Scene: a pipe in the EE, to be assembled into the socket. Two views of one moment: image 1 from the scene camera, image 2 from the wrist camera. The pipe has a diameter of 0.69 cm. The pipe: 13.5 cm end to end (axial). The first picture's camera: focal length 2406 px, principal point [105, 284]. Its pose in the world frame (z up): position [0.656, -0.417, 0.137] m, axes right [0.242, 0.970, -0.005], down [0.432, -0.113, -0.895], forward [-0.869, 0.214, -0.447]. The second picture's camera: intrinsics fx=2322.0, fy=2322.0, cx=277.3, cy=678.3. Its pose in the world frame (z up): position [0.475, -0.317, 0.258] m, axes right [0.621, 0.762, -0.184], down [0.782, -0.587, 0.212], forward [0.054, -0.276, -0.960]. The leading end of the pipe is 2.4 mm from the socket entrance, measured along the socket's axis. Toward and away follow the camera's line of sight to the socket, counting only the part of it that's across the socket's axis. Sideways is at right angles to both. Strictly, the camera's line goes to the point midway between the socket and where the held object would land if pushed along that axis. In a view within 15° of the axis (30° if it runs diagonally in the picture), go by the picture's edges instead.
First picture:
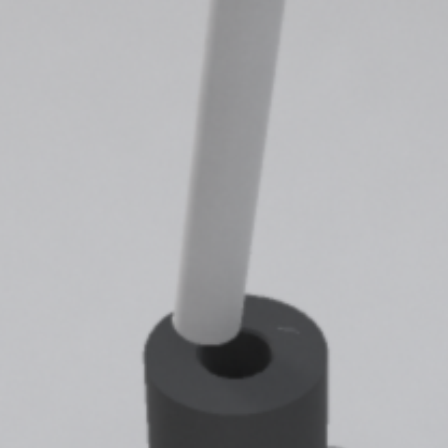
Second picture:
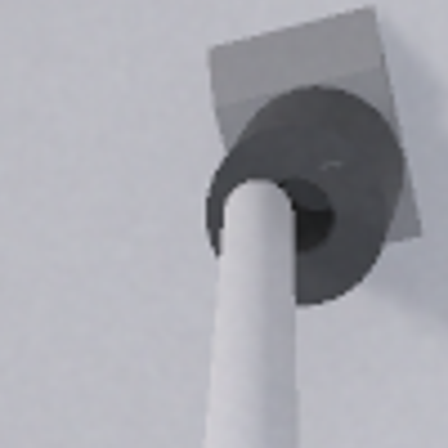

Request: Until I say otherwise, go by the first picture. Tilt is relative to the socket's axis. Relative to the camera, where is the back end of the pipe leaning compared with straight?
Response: Toward the camera

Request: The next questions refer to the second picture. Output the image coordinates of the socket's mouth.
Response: [296, 217]

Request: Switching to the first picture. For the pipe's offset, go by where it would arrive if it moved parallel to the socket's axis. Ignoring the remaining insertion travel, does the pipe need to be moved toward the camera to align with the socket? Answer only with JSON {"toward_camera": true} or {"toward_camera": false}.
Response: {"toward_camera": true}

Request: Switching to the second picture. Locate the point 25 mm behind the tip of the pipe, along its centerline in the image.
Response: [256, 281]

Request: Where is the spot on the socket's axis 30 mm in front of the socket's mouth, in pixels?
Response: [255, 297]

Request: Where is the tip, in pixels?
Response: [258, 214]

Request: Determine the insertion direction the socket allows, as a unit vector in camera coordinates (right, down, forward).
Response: [0.13, -0.42, 0.90]

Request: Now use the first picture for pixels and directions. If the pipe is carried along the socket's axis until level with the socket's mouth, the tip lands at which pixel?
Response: [207, 339]

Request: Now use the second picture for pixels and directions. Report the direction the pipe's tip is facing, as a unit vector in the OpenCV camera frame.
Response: [0.00, -0.43, 0.90]

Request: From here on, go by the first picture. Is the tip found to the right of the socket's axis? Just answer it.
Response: no

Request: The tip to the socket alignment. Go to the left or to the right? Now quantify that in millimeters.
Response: 2.9 mm right

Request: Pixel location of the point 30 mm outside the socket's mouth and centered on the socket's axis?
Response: [230, 108]

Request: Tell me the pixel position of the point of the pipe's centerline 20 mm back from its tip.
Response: [225, 169]

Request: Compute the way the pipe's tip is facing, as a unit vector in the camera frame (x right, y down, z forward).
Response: [-0.06, 0.73, 0.68]

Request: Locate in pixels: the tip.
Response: [206, 321]

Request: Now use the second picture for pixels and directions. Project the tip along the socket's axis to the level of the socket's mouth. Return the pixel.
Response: [261, 208]

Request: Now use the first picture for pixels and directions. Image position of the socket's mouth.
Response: [235, 352]
